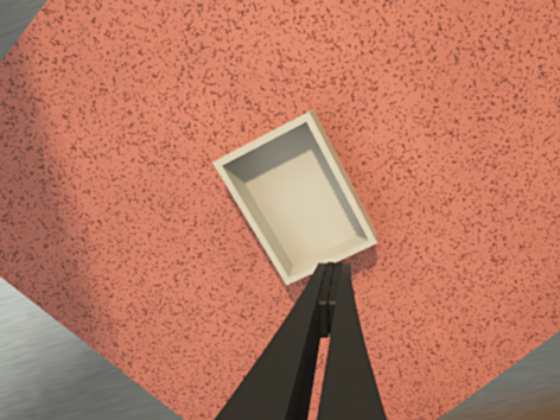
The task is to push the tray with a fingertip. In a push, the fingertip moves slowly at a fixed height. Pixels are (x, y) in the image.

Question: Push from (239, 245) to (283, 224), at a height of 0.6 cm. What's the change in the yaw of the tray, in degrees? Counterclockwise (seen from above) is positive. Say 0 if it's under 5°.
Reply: 8

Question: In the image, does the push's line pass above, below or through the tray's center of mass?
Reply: Below it

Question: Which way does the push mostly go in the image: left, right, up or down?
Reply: right
